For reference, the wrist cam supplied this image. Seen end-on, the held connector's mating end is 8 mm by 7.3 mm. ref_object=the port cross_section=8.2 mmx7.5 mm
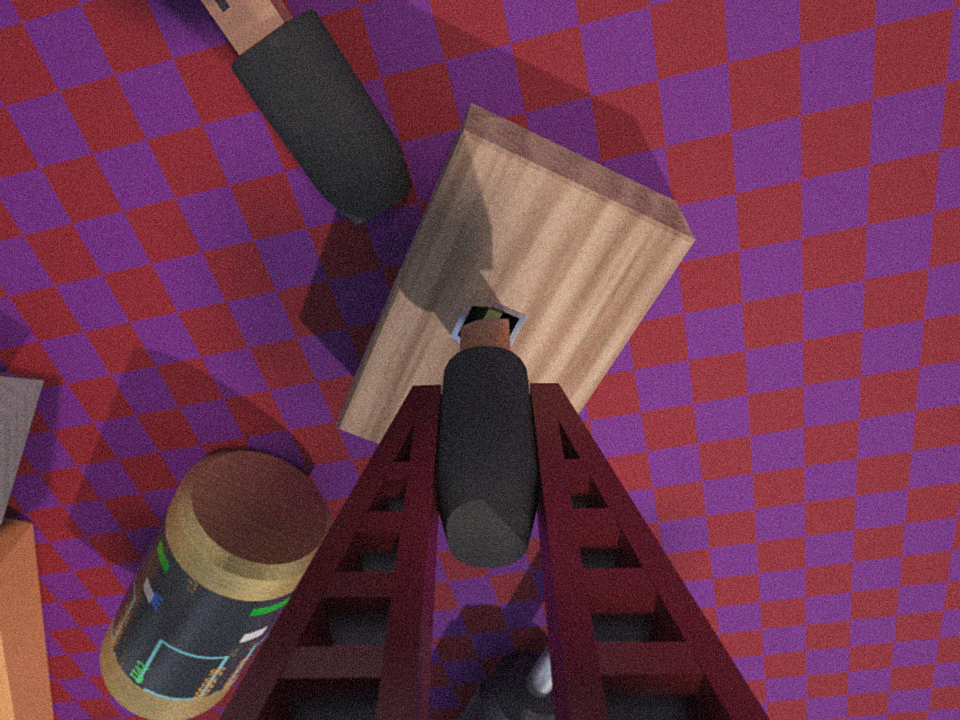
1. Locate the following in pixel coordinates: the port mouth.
(486, 329)
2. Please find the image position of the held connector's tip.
(484, 340)
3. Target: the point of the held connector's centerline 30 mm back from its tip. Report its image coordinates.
(487, 473)
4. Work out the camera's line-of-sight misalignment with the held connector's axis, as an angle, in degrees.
32°
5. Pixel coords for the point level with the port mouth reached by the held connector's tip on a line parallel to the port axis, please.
(485, 336)
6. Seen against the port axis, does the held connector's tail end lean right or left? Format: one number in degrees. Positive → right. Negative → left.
+4
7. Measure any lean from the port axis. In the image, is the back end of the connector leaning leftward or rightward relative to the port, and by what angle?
Rightward, 4°
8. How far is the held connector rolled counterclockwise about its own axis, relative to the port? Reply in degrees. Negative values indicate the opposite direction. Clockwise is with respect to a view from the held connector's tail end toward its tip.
+25
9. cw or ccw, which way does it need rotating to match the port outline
cw
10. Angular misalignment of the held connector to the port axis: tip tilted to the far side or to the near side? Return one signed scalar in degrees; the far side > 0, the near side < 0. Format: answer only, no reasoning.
-1
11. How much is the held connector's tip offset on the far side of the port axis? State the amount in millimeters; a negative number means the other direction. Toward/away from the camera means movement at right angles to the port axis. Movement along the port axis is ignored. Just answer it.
+1.2
